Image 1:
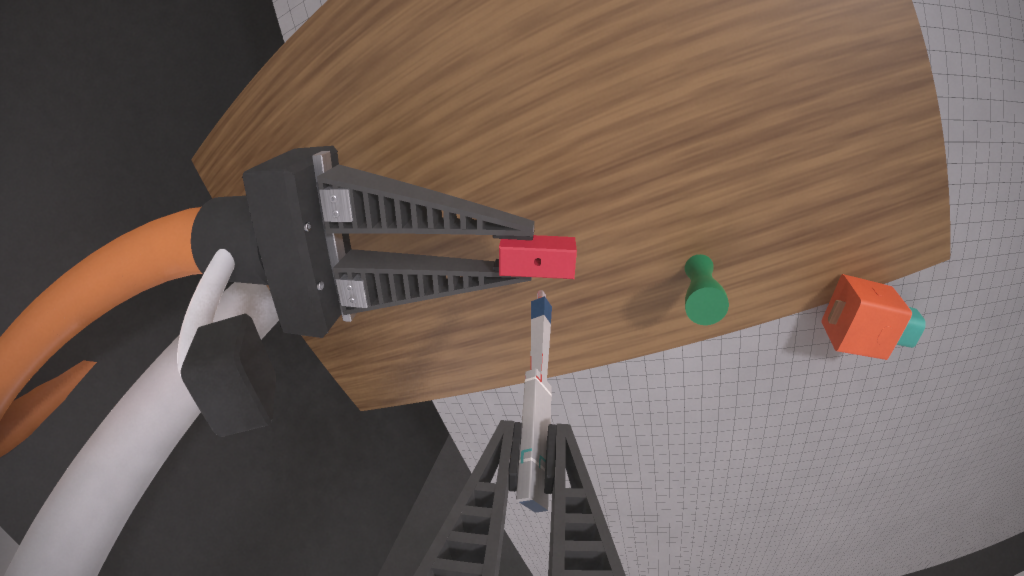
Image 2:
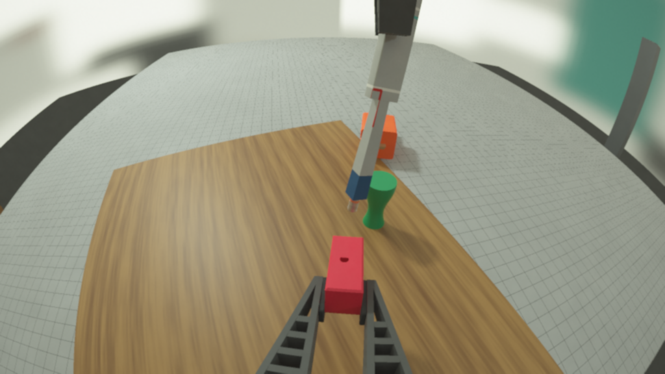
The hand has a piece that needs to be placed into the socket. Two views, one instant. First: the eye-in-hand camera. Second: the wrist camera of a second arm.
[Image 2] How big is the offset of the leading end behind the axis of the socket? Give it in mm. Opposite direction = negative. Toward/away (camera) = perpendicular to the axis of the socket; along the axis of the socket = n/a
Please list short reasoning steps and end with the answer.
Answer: Image 2: leading end at (351, 209), socket at (344, 259)
Image 1: leading end at (541, 293), socket at (538, 262)
Let g be the gap along the axis, d the offset away from image 2's camera, and s the offset to the right in image 2
s ≈ 1.8 mm
In image 2 it looks 19.8 mm out along the axis: 0.73 g + 0.68 d - 0.01 s = 19.8
In image 1 it looks 2.3 mm across the axis (right is positive): 1.0 d + 0.02 s = 2.3
Solving: g = 25.0 mm, d = 2.3 mm
Answer: 2.3

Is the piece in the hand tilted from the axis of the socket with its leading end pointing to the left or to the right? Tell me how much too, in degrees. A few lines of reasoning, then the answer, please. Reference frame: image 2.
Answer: Leading end at (351, 209)
50 mm back along its center line: (384, 84)
If it were straight, that would be at (359, 80)
The difference has a component of 25.7 px to the right
At about 3.01 px/mm, that's 25.7 / 3.01 = 8.5 mm
Its back end leans asin(8.5 / 50) = 10° that way, so its leading end points to the left
Answer: Left, 10 degrees
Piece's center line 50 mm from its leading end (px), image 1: (538, 391)
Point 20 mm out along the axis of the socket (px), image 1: (536, 283)
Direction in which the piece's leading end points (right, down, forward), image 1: [0.07, -0.64, 0.76]
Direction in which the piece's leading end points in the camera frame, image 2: [-0.19, 0.86, 0.47]
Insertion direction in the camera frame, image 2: [-0.02, 0.88, 0.47]
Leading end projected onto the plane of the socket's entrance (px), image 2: (348, 256)
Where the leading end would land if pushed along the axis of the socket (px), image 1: (543, 265)
